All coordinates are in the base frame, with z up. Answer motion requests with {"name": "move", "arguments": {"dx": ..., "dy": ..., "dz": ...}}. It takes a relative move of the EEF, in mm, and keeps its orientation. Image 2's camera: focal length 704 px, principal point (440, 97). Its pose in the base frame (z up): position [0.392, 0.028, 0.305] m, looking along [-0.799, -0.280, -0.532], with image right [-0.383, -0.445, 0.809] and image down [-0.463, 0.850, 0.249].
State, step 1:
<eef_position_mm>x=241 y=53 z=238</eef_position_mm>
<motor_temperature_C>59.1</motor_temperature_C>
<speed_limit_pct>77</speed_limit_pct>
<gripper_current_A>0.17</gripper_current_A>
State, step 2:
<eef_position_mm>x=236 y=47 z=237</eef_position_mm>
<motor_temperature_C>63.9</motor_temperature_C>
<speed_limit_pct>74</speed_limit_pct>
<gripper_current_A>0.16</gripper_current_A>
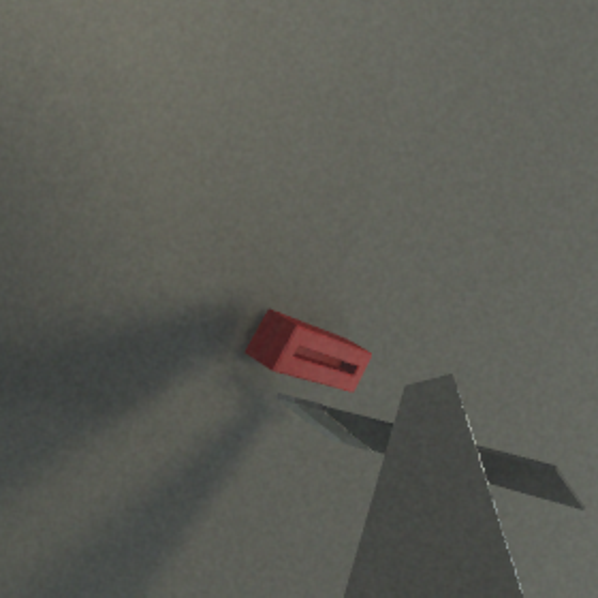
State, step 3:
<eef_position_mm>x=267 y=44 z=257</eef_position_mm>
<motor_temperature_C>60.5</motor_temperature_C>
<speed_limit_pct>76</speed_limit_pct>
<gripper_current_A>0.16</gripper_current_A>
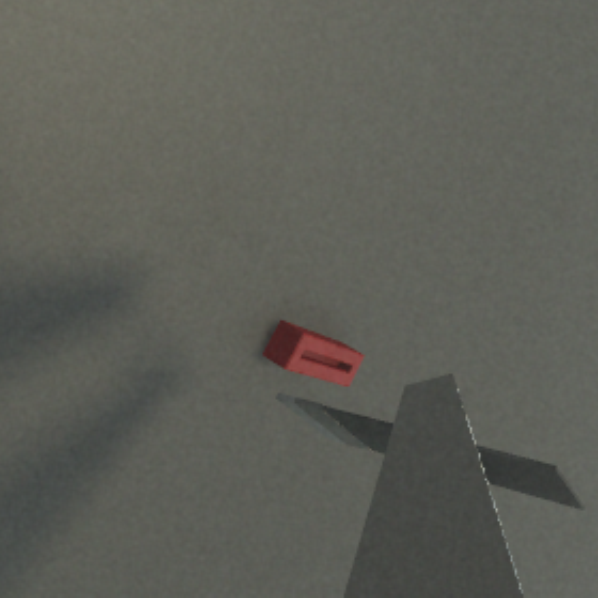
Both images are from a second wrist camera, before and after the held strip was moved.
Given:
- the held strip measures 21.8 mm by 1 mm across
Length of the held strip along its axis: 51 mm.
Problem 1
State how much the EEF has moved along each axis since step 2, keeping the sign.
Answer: x=31 y=-3 z=20

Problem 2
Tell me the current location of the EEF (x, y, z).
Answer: x=267 y=44 z=257
